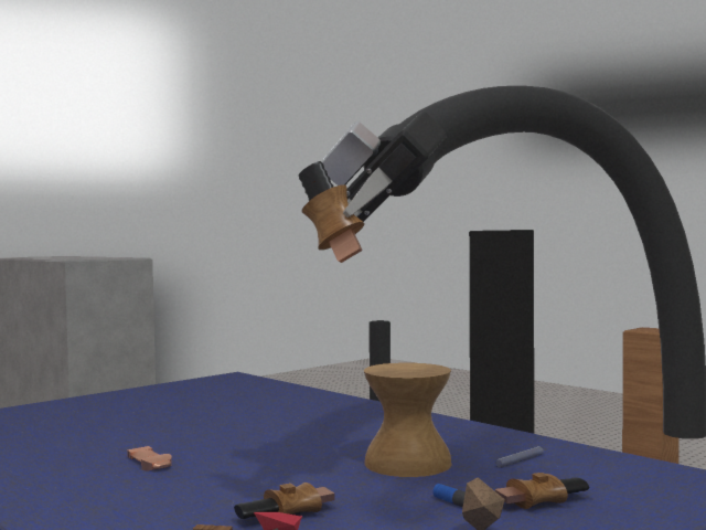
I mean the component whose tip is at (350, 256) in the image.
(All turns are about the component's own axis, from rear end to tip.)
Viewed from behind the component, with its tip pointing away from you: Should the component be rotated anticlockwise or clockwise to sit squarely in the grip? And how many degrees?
Clockwise, 27°
